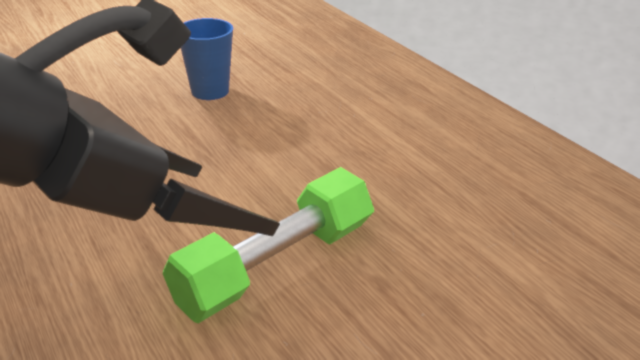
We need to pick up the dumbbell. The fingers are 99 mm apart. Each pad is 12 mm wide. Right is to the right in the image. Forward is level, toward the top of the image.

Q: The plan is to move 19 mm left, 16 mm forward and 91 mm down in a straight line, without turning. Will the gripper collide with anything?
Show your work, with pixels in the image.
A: Path of the gripper's tip: (235, 198) to (221, 269)
Height above the table: 91 mm to 0 mm
After 70 mm, a finger hits the dumbbell at (246, 286).
Answer: Yes
